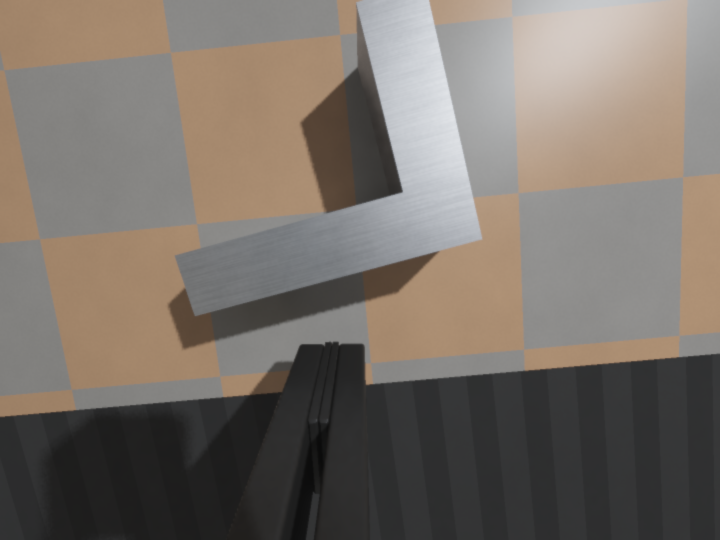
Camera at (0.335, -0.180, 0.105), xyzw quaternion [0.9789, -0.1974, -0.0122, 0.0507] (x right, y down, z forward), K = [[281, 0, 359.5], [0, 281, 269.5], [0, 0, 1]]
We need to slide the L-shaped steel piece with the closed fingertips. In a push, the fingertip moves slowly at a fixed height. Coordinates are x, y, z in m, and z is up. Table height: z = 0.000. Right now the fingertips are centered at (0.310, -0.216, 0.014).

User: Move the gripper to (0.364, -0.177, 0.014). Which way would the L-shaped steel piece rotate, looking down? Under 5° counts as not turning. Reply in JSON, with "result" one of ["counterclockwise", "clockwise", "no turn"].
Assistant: {"result": "counterclockwise"}
